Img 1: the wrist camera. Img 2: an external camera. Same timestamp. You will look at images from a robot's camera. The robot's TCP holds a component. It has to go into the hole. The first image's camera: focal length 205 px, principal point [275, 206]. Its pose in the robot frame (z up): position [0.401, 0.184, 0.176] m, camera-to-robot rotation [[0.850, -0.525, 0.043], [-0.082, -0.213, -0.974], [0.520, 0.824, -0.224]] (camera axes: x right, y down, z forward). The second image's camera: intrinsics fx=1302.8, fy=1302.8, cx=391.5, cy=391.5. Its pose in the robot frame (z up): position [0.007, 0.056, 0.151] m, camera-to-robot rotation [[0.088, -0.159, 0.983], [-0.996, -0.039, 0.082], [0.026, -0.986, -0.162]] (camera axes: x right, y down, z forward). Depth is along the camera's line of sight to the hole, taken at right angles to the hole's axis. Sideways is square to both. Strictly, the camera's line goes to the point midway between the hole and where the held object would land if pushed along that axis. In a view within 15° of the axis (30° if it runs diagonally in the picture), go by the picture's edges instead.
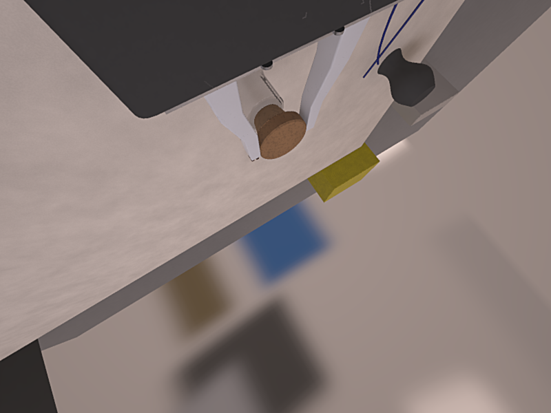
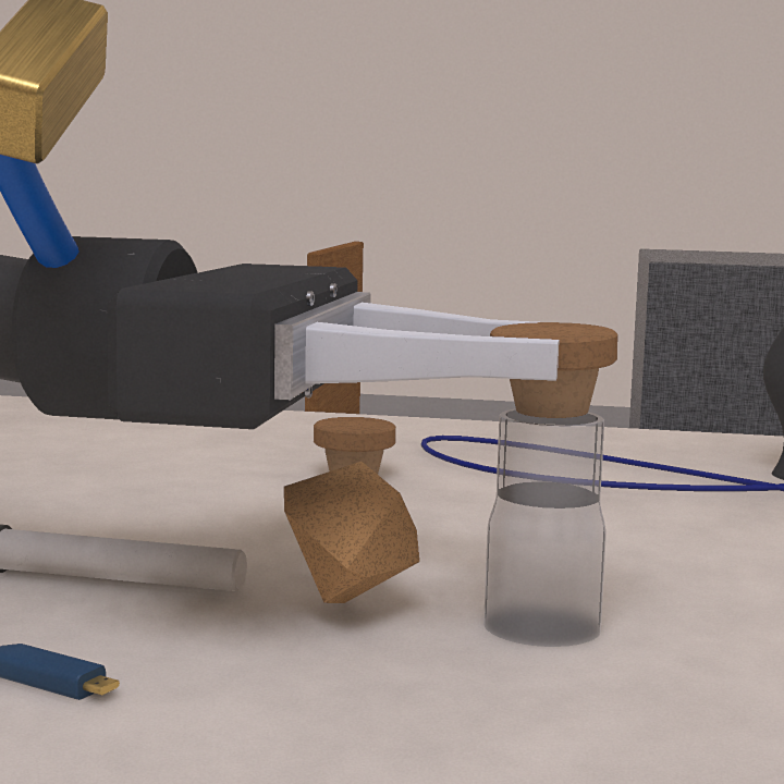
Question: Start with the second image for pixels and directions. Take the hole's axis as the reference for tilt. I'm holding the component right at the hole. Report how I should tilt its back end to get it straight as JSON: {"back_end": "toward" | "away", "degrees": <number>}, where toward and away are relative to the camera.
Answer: {"back_end": "away", "degrees": 2}
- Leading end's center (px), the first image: [267, 116]
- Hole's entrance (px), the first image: [265, 115]
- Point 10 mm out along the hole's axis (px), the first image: [272, 124]
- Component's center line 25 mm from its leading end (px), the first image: [282, 139]
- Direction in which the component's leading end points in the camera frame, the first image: [-0.50, -0.83, 0.25]
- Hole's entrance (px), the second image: [551, 416]
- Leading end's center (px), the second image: [552, 410]
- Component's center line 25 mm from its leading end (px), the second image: [553, 337]
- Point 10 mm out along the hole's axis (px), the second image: [553, 387]
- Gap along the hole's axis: 1.9 mm
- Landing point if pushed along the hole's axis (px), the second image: [551, 416]
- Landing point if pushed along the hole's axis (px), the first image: [265, 115]
